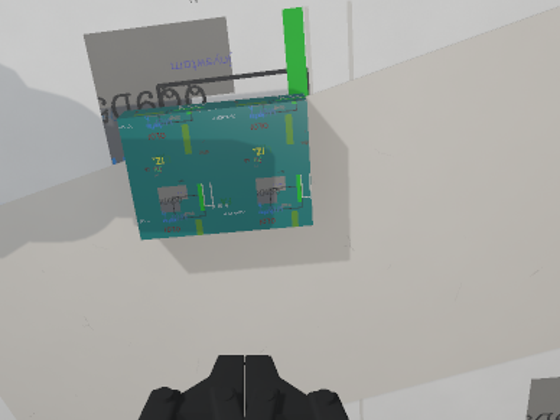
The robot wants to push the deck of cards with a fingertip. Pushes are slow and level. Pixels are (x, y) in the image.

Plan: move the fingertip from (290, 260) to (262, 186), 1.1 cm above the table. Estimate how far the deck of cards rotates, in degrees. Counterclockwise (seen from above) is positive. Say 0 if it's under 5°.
15
